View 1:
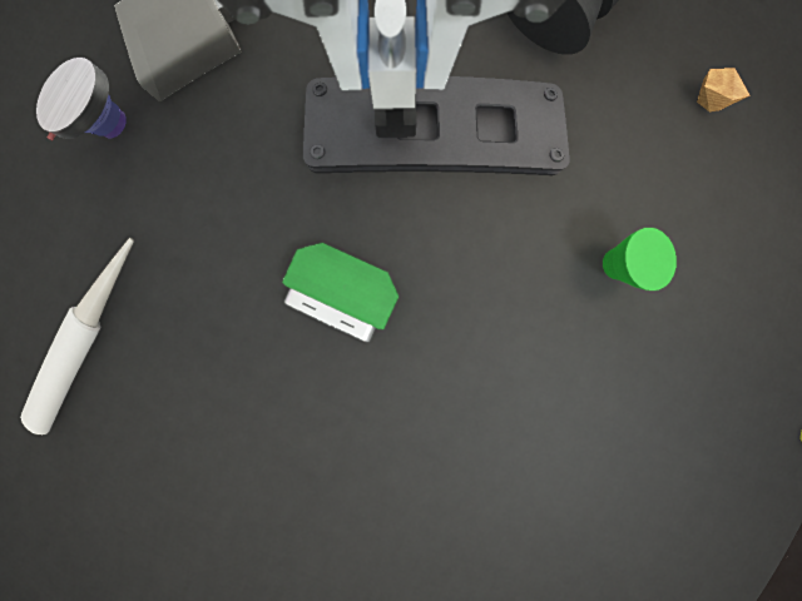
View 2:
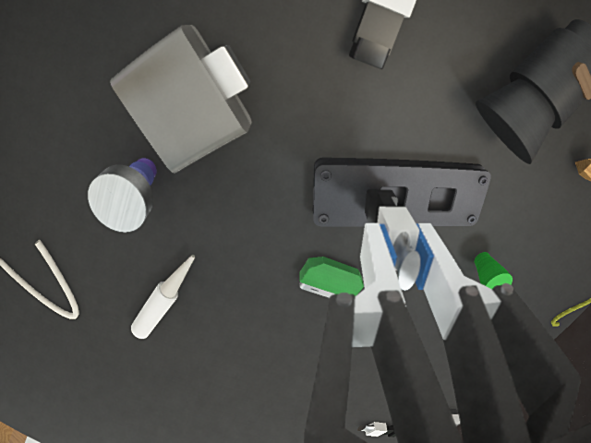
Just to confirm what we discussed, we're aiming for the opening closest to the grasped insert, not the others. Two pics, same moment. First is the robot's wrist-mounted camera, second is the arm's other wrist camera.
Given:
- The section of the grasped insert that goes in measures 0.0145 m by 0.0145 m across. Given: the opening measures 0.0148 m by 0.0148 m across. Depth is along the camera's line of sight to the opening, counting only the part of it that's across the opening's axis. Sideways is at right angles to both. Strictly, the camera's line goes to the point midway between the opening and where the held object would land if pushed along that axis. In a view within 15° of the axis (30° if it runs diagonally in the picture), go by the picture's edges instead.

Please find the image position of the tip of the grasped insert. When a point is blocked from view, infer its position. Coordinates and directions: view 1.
(396, 121)
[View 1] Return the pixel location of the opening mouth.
(417, 120)
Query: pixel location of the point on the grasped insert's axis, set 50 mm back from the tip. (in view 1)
(391, 38)
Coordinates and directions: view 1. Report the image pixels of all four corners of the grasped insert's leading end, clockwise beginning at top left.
(377, 105), (414, 105), (415, 137), (377, 137)
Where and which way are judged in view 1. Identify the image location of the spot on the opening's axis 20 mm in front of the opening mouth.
(420, 98)
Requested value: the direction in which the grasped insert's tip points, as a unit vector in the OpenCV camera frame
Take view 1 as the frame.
[0.01, 0.09, 1.00]
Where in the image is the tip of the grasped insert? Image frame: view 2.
(378, 201)
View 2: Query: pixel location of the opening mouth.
(392, 199)
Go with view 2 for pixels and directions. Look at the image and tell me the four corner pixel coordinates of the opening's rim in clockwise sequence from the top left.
(381, 187), (407, 187), (403, 211), (377, 211)
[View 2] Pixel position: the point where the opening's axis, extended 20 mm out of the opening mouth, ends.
(402, 220)
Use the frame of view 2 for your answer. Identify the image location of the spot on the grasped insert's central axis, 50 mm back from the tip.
(402, 253)
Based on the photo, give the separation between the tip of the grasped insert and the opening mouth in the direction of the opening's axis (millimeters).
1.0 mm
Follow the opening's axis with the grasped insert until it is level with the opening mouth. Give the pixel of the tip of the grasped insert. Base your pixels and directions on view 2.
(378, 200)
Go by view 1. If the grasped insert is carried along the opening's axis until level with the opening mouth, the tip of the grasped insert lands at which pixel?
(396, 122)
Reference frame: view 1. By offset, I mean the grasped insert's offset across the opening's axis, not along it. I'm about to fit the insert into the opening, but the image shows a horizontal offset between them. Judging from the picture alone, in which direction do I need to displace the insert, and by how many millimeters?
Right, 8.0 mm.
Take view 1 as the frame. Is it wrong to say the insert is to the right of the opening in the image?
Yes
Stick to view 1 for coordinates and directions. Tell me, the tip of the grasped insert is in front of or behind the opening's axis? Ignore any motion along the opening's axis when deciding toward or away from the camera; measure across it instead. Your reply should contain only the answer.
in front
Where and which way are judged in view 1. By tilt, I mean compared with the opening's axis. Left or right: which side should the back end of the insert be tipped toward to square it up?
Right
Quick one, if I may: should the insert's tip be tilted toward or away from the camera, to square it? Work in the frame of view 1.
Away
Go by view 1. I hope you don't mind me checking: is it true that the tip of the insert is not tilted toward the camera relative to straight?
No
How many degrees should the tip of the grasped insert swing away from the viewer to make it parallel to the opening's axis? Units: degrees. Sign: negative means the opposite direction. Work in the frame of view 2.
-6
